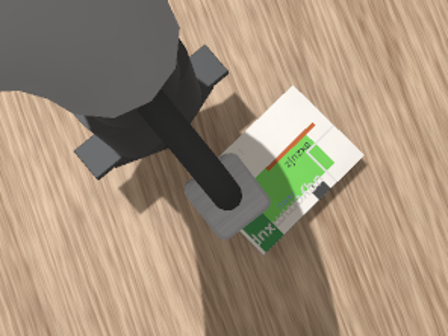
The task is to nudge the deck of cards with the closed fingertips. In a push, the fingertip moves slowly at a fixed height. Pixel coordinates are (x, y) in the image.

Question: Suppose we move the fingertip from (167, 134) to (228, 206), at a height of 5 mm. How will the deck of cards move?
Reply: It slides, and turns counterclockwise by about 30° (seen from above).
